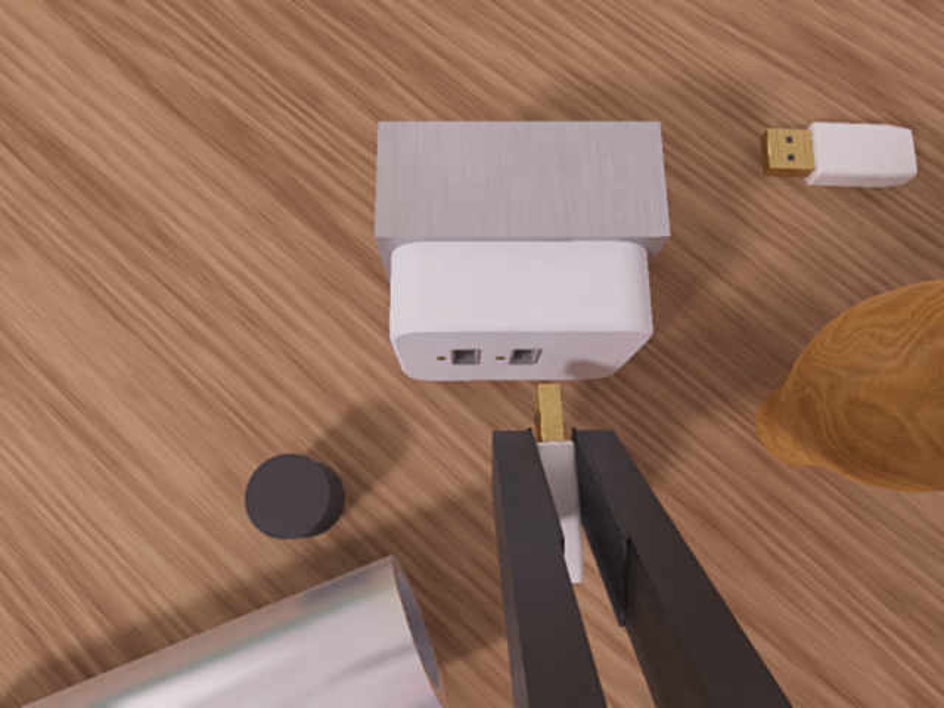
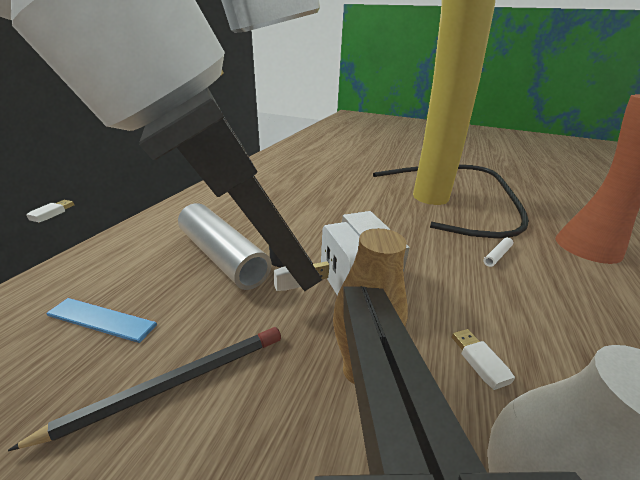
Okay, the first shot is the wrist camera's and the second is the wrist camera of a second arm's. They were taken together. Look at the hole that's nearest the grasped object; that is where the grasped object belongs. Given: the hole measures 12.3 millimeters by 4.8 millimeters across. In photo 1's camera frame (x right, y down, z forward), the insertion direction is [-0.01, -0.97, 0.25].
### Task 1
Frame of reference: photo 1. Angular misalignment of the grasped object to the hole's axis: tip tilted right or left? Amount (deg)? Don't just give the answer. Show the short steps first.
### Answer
Tip at (545, 389)
20 mm back along its center line: (553, 486)
If it were straight, that would be at (549, 487)
The difference has a component of 4.1 px right
At about 5.01 px/mm, that's 4.1 / 5.01 = 0.8 mm
Its rear end leans asin(0.8 / 20) = 2° that way, so its tip points left
So: left, 2°
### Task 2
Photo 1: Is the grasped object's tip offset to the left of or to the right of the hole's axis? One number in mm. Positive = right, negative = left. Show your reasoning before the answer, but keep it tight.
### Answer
Tip at (545, 389), hole at (524, 356)
Gap along the axis ≈ 6.9 mm
Pushed straight in, it lands at (544, 357)
Its miss has a component of 19.7 px right
Scale that way ≈ 4.76 px/mm
Offset = 19.7 / 4.76 = 4.1 mm
So: 4.1
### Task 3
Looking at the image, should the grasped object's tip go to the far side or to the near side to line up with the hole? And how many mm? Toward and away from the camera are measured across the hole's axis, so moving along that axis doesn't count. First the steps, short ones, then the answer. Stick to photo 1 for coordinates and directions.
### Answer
Photo 1: tip at (545, 389), hole at (524, 356)
Photo 2: tip at (327, 269), hole at (334, 264)
Let g be the gap along the axis, d the offset away from photo 1's camera, and s the offset to the right in photo 1
s ≈ 4.1 mm
In photo 1 it looks 6.9 mm out along the axis: 0.97 g + 0.24 d = 6.9
In photo 2 it looks 3.0 mm across the axis (down is positive): 0.84 d + 0.54 s = 3.0
Solving: g = 6.9 mm, d = 0.9 mm
So: near side, 0.9 mm
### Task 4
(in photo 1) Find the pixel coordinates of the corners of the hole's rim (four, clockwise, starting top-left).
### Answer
(515, 349), (539, 349), (533, 363), (511, 363)
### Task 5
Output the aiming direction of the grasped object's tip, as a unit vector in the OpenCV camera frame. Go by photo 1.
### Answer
[-0.05, -0.96, 0.28]
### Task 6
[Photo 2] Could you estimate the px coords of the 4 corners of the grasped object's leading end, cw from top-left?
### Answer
(327, 260), (329, 264), (328, 278), (326, 274)
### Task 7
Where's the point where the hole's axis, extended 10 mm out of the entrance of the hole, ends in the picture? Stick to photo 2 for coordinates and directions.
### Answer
(321, 266)
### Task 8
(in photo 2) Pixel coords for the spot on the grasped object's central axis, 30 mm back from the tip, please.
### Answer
(286, 278)
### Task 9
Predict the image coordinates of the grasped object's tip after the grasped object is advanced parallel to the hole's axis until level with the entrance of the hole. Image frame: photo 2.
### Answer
(336, 267)
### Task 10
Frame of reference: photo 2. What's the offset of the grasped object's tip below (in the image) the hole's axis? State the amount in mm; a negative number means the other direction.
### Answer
3.0
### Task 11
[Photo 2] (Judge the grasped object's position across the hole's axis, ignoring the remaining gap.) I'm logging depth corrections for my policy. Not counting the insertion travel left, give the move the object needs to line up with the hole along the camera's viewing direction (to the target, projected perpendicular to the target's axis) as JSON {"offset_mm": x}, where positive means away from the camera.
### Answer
{"offset_mm": 3.0}
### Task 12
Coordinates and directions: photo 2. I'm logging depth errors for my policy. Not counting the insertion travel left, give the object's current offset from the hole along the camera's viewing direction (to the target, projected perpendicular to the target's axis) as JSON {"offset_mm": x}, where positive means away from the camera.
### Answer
{"offset_mm": -3.0}
